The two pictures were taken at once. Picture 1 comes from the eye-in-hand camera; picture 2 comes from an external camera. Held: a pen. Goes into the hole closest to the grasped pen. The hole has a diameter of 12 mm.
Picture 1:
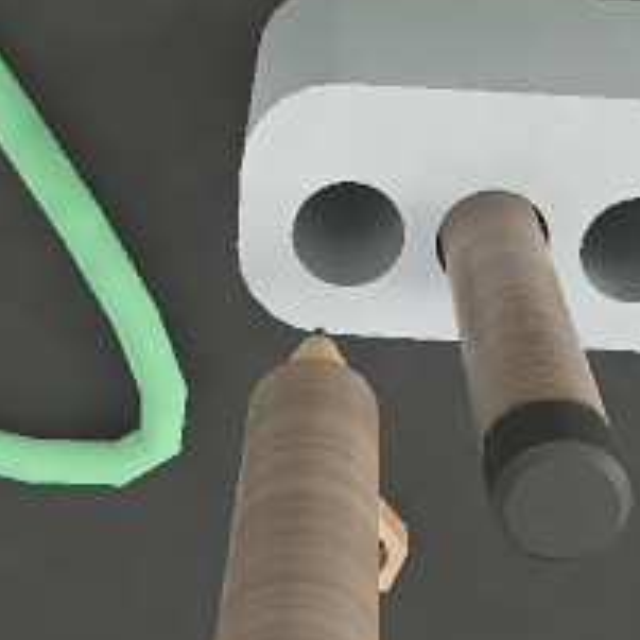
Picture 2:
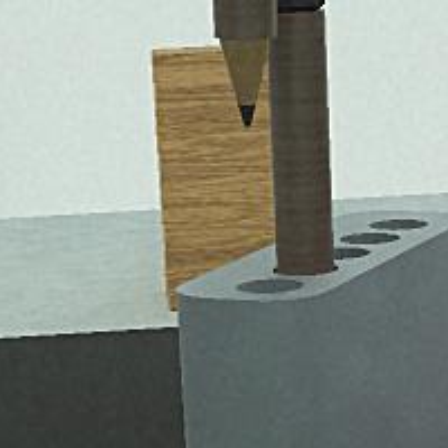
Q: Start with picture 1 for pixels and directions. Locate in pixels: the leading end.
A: [319, 332]
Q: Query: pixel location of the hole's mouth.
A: [348, 234]
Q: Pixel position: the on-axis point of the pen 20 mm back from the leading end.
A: [311, 447]
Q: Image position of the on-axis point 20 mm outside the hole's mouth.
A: [351, 311]
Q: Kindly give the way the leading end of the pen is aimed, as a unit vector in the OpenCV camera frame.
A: [0.07, -0.45, 0.89]
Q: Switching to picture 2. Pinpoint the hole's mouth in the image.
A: [269, 286]
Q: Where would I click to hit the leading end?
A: [247, 125]
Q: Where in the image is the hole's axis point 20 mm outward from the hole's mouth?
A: [264, 171]
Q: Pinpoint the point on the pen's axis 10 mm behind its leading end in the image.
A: [246, 66]
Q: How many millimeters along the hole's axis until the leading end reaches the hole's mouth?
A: 28 mm
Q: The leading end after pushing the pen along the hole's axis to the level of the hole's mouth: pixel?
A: [255, 289]
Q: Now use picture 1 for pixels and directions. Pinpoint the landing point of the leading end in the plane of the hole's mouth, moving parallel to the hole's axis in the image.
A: [320, 221]
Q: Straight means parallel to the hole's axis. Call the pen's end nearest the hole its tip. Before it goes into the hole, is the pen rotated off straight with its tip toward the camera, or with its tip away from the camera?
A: It's rotated with its tip toward the camera.
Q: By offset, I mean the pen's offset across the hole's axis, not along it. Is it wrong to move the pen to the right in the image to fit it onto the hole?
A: No
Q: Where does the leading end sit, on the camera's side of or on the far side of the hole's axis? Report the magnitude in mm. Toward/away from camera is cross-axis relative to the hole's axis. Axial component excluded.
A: 2 mm to the camera's side
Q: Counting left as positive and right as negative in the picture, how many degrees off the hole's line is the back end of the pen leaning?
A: 2°
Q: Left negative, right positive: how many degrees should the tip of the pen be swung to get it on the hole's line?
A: -2°
